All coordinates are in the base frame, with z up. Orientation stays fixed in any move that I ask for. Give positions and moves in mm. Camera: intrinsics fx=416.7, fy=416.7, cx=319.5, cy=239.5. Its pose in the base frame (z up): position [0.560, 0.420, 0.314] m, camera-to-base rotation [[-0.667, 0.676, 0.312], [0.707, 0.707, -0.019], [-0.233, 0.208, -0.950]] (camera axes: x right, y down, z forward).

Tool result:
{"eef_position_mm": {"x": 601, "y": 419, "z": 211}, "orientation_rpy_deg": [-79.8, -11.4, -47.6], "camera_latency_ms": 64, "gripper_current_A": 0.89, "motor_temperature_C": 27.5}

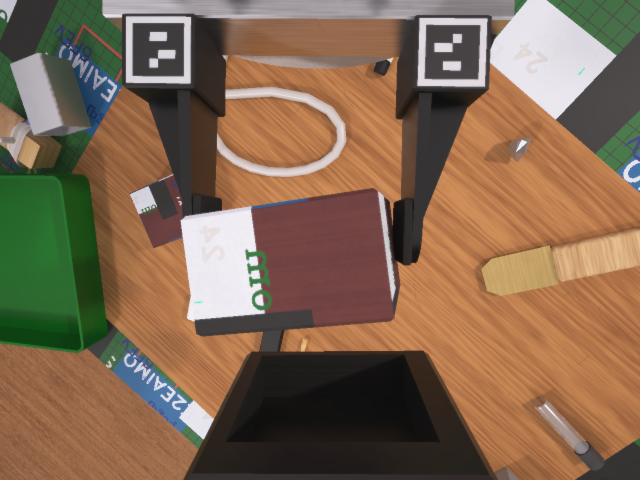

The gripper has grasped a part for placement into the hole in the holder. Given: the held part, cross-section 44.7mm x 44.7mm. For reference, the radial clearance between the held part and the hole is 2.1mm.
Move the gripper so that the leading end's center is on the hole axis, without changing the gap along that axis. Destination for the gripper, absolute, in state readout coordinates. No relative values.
{"x": 599, "y": 422, "z": 206}
